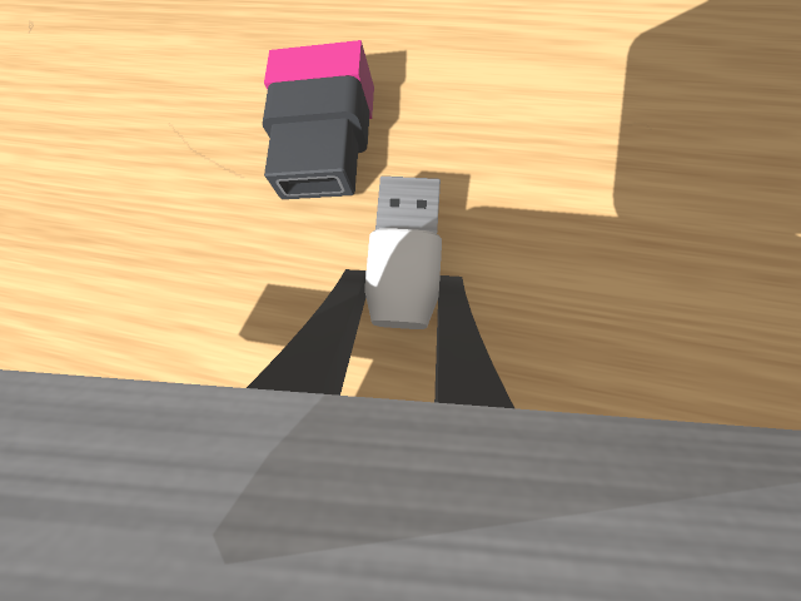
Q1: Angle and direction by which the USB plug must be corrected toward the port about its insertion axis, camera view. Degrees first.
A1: 7° counterclockwise
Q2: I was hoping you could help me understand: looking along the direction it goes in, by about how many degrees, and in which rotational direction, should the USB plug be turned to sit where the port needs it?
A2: 7° counterclockwise
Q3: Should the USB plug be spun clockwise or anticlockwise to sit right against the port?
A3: anticlockwise
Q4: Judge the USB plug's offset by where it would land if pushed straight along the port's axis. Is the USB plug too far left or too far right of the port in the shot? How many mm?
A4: Right, 20.6 mm
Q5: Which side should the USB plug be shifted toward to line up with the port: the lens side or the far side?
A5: the far side
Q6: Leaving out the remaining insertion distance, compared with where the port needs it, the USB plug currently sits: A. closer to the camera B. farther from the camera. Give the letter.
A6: A
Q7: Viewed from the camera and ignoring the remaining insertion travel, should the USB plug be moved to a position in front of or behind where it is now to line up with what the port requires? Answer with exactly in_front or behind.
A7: behind
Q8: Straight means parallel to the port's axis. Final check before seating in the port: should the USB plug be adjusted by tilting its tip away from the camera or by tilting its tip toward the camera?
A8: It should be adjusted by tilting its tip 9° away from the camera.
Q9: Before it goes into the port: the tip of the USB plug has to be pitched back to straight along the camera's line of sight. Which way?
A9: Away from the lens
